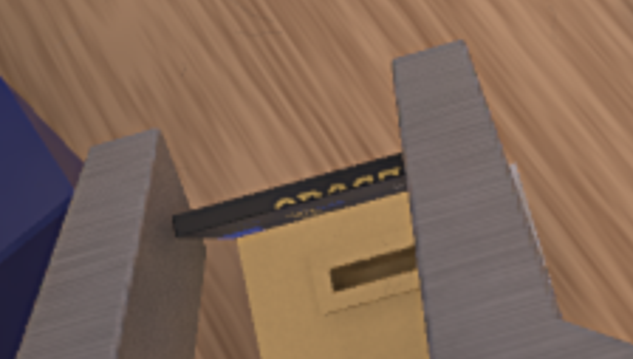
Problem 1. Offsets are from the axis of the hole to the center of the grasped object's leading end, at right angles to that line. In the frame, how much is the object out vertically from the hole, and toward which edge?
0.8 mm, toward the bottom edge
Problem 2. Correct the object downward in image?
No
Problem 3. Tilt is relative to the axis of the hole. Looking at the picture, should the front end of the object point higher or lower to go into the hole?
lower
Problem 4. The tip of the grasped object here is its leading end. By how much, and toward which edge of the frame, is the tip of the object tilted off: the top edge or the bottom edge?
5.6° toward the top edge
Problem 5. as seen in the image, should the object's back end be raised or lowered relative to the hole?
it should be raised.
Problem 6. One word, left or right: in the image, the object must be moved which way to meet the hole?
left
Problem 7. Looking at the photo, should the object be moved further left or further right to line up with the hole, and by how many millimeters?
Further left, 2.0 mm
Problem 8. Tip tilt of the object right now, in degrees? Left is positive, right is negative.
+3.7°
